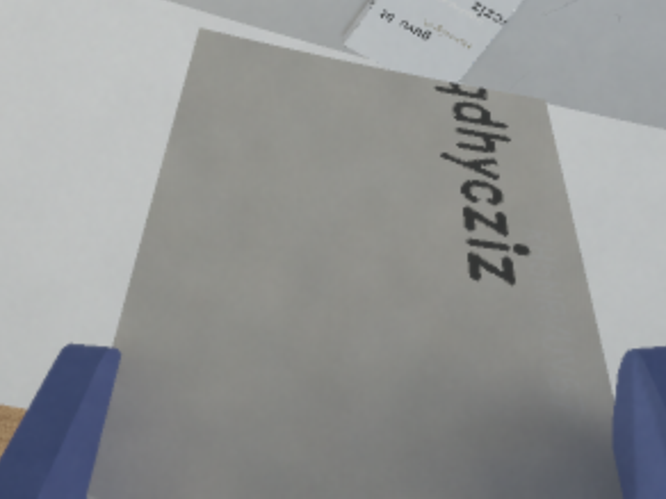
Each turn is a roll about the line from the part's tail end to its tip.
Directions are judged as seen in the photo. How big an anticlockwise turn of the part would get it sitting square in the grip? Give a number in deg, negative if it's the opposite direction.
14

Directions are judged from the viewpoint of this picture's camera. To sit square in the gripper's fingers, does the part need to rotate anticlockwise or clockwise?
anticlockwise
